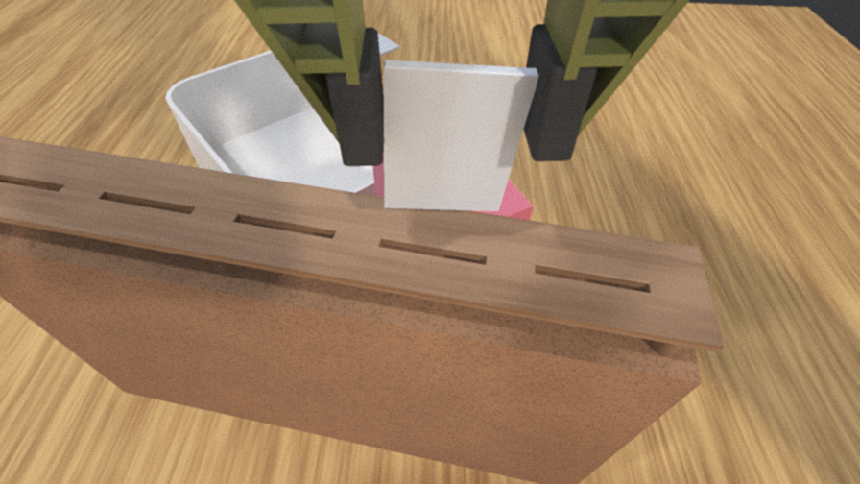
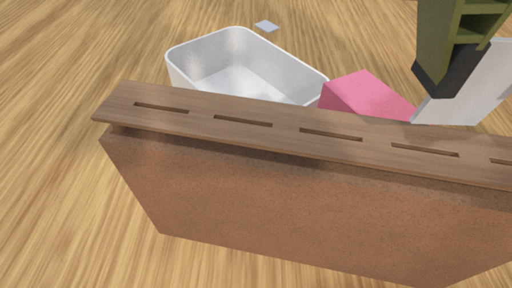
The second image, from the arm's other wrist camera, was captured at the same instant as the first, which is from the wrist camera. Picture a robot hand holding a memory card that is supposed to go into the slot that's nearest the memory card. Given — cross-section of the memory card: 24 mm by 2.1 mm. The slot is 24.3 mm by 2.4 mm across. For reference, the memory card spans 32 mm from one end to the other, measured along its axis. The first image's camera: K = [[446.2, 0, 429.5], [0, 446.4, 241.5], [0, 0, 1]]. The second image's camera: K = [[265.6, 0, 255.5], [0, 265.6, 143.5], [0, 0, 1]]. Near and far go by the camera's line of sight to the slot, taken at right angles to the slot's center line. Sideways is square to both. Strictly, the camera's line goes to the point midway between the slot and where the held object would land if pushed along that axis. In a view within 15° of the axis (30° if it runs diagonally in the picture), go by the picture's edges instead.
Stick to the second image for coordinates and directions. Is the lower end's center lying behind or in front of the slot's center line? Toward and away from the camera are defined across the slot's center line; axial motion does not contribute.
Behind
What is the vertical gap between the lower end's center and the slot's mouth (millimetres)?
11.1 mm
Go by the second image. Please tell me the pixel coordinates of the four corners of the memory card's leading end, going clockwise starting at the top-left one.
(408, 119), (471, 121), (474, 126), (410, 124)
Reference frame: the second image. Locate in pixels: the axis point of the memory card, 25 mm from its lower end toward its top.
(498, 63)
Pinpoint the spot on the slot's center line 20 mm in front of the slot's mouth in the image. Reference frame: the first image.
(435, 185)
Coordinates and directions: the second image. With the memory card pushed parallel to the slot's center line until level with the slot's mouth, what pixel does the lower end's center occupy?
(425, 143)
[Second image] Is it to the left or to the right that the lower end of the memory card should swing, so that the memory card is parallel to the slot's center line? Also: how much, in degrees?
Right, 3.9 degrees
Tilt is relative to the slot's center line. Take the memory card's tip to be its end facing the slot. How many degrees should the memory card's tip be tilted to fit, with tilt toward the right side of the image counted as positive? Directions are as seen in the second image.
3.9°
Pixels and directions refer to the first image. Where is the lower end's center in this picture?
(441, 206)
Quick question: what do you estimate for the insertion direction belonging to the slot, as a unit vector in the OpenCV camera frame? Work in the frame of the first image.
[-0.02, 0.64, 0.77]
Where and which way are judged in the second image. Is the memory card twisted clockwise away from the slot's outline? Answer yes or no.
No
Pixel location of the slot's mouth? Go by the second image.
(424, 149)
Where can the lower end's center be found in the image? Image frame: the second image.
(441, 122)
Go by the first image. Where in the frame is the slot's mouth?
(432, 250)
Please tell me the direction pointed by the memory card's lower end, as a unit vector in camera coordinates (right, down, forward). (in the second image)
[-0.08, 0.61, 0.79]
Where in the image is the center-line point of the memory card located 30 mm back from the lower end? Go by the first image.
(460, 78)
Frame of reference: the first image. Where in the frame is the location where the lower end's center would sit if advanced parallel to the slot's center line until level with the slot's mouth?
(439, 240)
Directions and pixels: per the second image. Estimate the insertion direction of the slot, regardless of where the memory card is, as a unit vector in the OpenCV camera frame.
[-0.02, 0.64, 0.77]
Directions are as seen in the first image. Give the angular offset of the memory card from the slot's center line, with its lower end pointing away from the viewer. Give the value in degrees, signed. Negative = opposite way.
+2.3
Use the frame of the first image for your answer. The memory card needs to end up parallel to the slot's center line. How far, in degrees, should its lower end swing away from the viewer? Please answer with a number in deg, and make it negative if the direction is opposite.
-2.3
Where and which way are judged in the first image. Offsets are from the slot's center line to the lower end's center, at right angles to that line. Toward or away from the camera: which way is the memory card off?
Away from the camera
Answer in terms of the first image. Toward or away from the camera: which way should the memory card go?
Toward the camera
